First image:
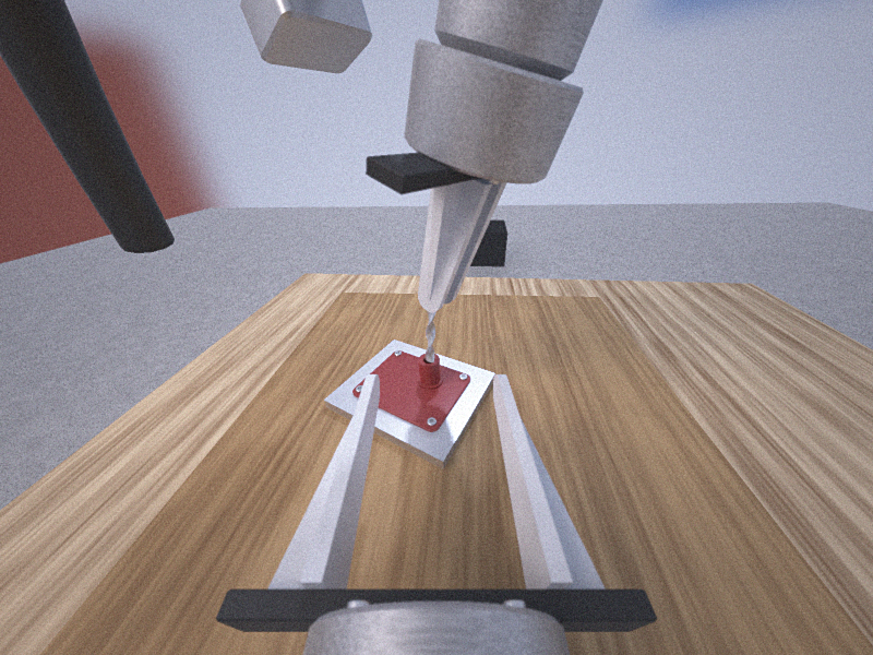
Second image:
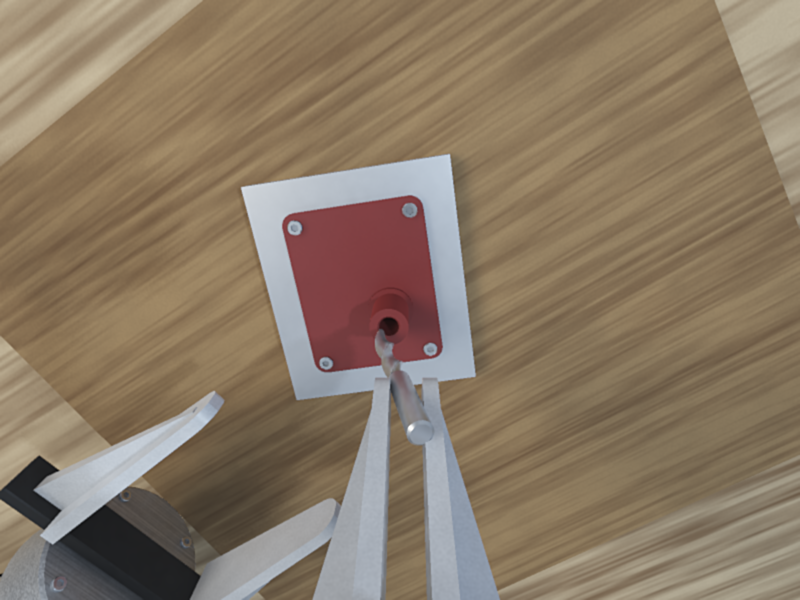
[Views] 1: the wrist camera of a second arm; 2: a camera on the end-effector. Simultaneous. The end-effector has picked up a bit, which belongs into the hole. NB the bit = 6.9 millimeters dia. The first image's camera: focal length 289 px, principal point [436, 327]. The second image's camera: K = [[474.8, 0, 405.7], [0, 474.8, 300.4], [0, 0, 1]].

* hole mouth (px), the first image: [428, 359]
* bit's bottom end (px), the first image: [429, 360]
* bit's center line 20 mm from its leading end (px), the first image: [430, 333]
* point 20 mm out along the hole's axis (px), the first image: [427, 336]
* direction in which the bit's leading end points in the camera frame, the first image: [-0.04, 0.93, 0.38]
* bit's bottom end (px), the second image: [381, 337]
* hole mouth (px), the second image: [388, 327]
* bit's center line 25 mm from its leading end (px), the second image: [391, 363]
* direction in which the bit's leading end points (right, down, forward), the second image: [-0.19, -0.26, 0.95]
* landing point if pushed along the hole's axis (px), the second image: [381, 335]
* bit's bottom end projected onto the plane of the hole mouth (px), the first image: [429, 363]
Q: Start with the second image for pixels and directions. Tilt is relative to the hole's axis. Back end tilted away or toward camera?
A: toward
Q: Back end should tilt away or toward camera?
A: away
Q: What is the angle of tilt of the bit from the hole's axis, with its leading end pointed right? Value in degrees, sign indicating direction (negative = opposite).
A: -11
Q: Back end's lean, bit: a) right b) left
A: a
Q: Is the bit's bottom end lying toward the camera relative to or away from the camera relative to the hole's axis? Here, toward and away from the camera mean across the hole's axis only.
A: away
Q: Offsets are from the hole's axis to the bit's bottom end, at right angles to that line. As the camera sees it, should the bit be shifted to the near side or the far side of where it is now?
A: the near side
